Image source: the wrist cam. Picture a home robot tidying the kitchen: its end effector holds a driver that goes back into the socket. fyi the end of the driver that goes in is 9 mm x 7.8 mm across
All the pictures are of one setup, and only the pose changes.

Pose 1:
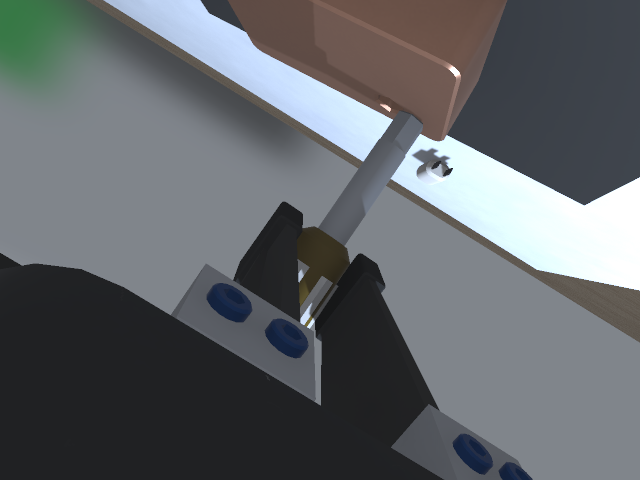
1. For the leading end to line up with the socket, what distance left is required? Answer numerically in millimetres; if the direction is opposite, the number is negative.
+7.5

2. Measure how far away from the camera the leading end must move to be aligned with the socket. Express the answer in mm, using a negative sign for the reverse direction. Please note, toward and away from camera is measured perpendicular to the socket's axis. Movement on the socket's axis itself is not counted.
+0.7

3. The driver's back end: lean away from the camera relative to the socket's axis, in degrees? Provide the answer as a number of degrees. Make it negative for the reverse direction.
-1
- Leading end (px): (412, 119)
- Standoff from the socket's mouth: 0.4 mm

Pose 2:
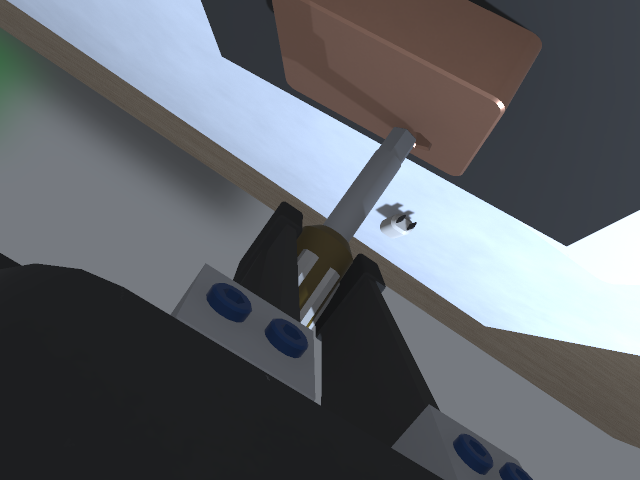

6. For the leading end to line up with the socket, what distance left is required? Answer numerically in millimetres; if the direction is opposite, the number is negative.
-4.0

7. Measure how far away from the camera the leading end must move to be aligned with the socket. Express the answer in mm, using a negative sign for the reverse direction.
+2.3

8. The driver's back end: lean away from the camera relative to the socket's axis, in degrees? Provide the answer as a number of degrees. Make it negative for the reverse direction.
-8
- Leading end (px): (404, 135)
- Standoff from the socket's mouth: 1.9 mm

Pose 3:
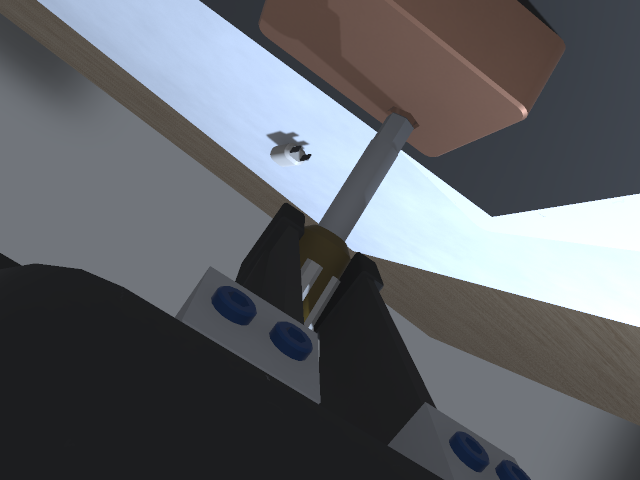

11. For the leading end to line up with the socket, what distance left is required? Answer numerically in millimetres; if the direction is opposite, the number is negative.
0.0

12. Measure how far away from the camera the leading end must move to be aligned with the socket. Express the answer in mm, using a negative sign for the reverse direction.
0.0

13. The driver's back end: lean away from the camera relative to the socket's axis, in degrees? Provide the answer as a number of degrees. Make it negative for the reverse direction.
0
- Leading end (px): (401, 121)
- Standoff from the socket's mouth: 1.0 mm

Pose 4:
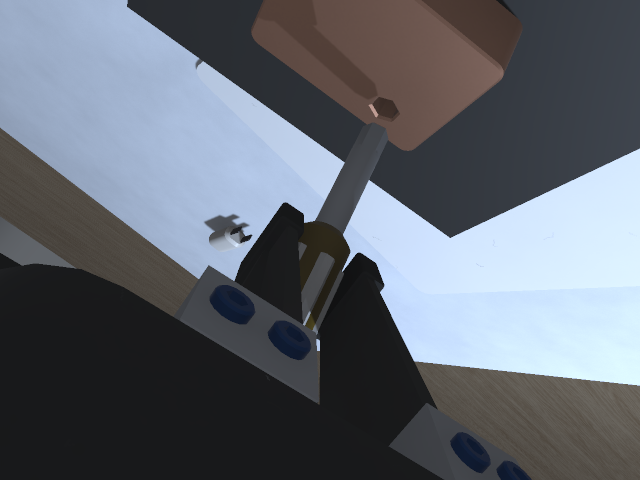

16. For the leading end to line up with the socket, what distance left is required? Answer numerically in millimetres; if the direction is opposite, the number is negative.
+1.2

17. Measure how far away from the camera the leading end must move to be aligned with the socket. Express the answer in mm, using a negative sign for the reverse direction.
+0.9

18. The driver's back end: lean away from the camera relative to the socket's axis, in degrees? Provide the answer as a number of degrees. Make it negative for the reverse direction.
+1
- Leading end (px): (376, 131)
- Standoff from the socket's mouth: 10.3 mm

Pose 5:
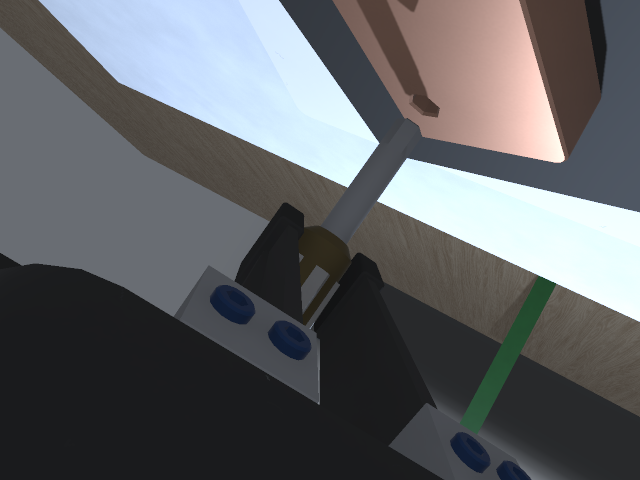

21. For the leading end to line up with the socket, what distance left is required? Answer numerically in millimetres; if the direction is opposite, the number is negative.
-0.2

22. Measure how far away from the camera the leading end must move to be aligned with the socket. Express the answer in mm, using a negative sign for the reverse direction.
-1.4

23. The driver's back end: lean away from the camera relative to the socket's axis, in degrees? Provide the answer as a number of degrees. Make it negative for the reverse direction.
+1
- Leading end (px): (410, 126)
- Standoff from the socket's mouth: 6.9 mm

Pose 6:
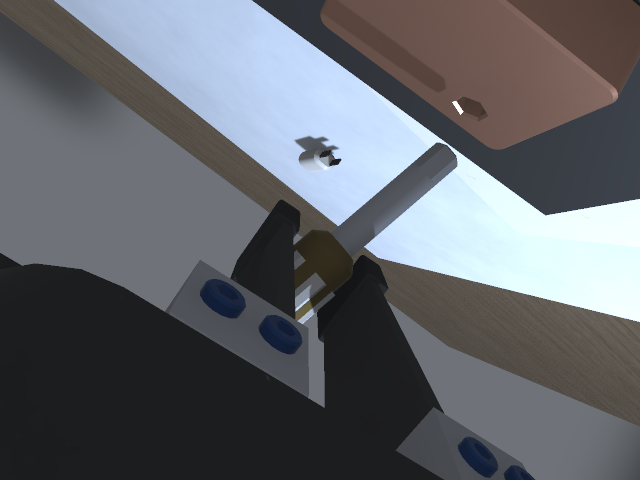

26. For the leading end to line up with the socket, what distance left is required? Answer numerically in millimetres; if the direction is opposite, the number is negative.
+1.2

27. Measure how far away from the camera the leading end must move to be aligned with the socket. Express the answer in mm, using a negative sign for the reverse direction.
-1.8

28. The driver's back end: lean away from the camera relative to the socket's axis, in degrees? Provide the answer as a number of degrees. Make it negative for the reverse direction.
+5
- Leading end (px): (448, 153)
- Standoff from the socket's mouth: 14.0 mm

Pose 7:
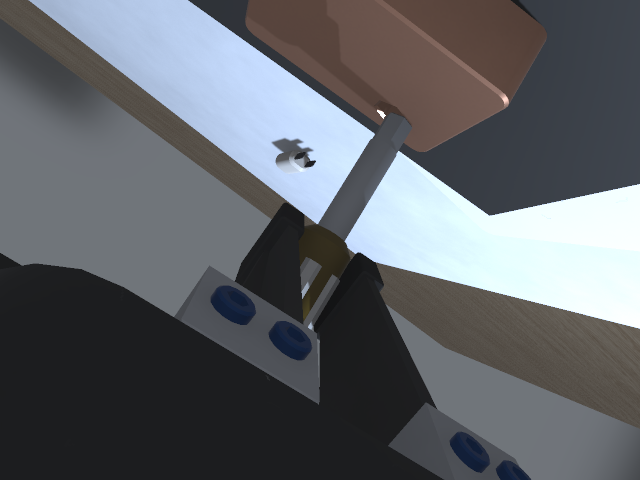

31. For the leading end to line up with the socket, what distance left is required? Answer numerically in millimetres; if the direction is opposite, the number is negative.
+3.8

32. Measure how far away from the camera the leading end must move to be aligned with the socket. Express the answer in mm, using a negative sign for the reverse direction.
-0.7

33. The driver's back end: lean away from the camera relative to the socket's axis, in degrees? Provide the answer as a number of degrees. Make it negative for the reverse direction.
0
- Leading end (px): (399, 121)
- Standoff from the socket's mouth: 0.2 mm

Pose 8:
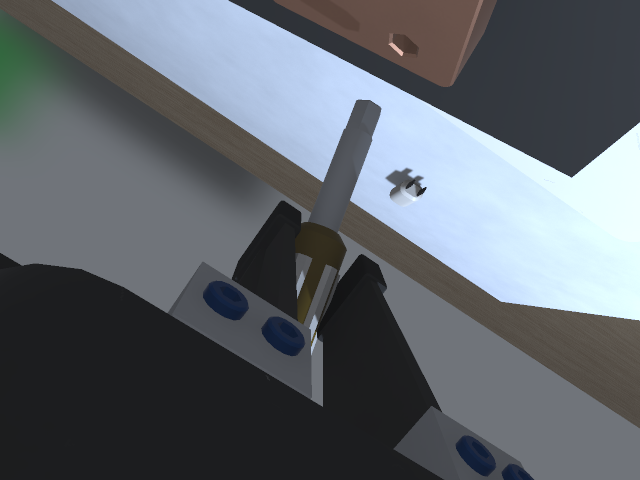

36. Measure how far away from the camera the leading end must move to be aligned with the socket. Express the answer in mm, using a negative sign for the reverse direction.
-3.9

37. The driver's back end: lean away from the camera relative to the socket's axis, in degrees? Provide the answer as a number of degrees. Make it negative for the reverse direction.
-5
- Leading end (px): (369, 106)
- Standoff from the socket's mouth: 19.9 mm
